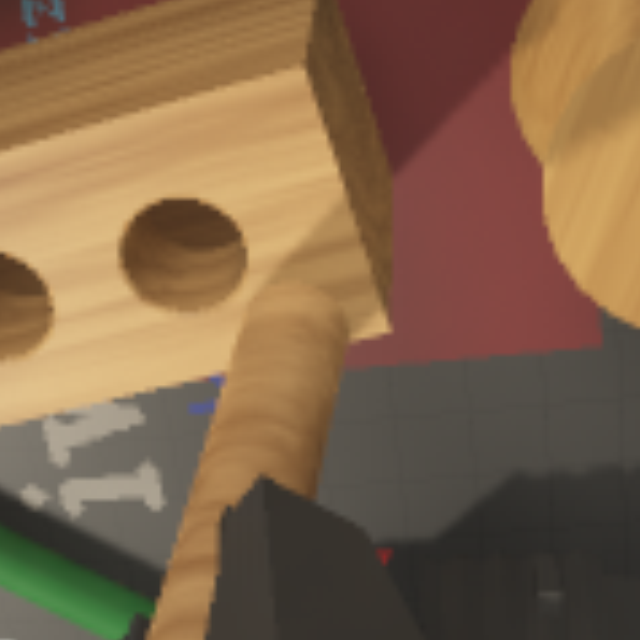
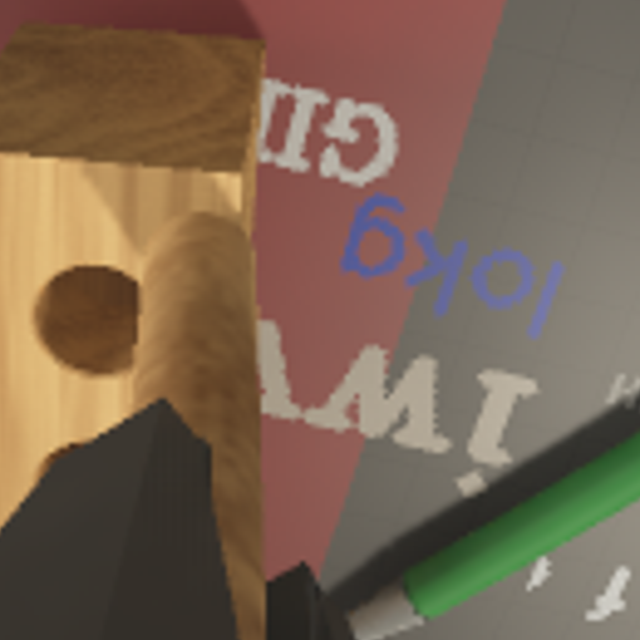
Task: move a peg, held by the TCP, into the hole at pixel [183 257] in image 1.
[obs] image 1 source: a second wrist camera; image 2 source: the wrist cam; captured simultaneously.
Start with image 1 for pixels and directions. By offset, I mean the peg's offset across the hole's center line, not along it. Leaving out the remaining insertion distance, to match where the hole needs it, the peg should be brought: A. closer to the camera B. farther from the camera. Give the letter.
A

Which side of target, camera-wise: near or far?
Far.

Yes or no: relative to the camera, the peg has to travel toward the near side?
Yes

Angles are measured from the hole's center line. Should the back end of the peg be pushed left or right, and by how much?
Right, 3°

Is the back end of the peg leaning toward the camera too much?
No

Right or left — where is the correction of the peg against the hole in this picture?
Left

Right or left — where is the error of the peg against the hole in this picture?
Right
